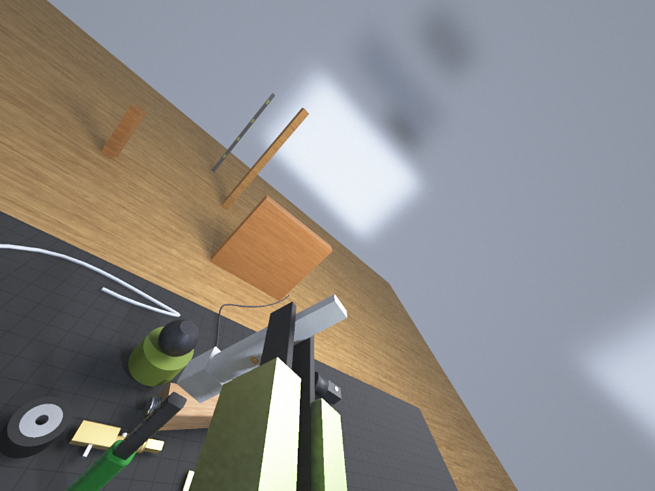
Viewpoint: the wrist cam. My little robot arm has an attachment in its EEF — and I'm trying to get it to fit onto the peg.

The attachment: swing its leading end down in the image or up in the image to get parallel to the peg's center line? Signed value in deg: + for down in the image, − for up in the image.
14
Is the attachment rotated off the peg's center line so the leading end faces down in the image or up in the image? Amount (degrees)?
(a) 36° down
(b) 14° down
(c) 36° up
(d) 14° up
d
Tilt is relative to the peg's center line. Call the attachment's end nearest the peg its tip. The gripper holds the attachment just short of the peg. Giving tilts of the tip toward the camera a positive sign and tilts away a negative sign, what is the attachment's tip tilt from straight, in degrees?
+4°
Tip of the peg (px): [177, 400]
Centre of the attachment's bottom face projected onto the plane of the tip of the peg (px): [181, 394]
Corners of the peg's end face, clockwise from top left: [173, 390], [187, 399], [182, 409], [166, 400]
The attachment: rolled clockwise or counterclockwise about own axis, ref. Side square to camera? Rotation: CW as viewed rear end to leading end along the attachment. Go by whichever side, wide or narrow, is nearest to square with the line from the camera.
Counterclockwise
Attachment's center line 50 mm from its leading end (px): [266, 344]
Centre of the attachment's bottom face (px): [194, 381]
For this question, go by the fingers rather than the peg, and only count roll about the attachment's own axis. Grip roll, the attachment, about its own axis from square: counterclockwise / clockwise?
Clockwise
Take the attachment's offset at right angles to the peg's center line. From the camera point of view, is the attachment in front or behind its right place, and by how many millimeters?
Behind, 3.8 mm
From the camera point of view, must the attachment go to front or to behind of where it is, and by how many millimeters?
To front, 3.8 mm
